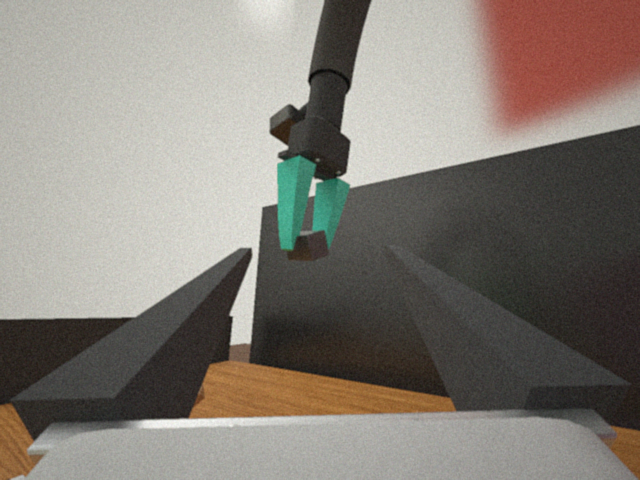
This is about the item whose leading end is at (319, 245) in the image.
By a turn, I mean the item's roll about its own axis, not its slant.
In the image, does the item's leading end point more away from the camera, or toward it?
Toward
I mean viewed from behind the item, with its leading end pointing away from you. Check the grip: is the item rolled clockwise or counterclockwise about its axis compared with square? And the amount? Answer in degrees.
25 degrees clockwise
